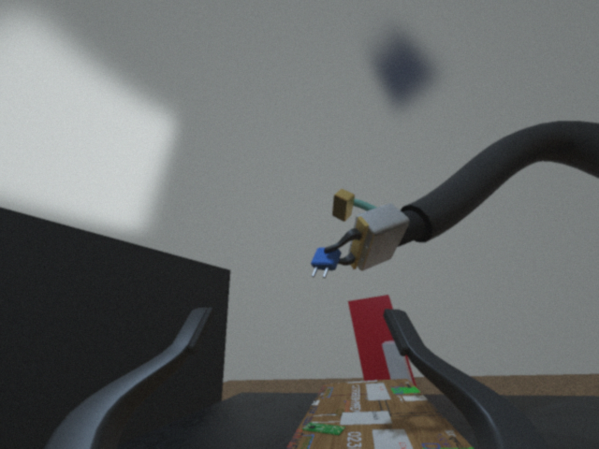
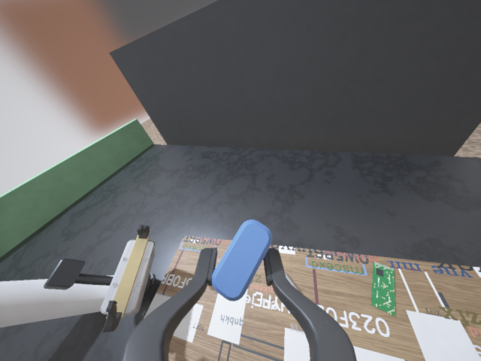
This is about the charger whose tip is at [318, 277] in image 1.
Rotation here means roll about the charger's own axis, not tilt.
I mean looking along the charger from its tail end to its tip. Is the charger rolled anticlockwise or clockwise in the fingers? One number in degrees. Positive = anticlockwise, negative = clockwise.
-31.6
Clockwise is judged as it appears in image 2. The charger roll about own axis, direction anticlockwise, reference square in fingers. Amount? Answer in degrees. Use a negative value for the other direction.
-31.6
